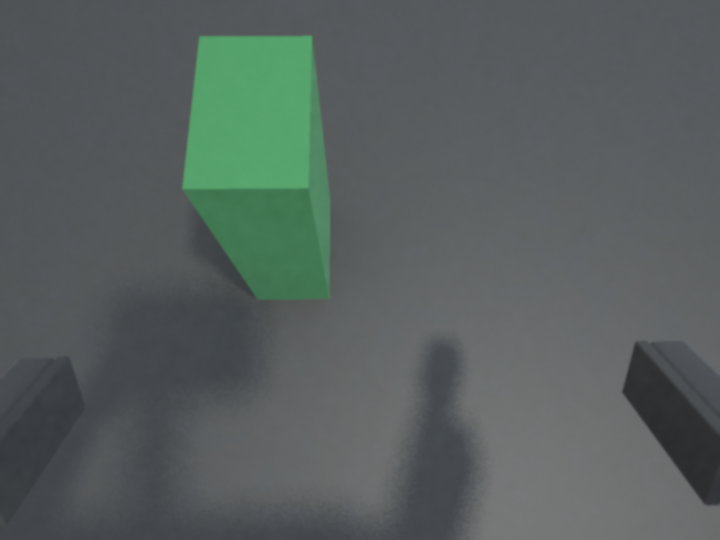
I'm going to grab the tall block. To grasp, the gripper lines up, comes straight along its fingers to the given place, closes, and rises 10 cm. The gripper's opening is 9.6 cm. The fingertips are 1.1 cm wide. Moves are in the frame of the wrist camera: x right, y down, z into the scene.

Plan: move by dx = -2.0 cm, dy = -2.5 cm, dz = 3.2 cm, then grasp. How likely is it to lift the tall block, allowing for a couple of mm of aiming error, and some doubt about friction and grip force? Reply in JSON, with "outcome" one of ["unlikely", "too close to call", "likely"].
{"outcome": "too close to call"}

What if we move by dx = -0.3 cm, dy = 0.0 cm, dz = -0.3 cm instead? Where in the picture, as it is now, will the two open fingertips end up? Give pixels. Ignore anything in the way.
(51, 385) and (621, 370)

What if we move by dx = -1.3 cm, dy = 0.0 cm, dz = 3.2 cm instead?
(97, 349) and (501, 338)

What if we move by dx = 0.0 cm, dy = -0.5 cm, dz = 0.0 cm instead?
(79, 354) and (627, 339)
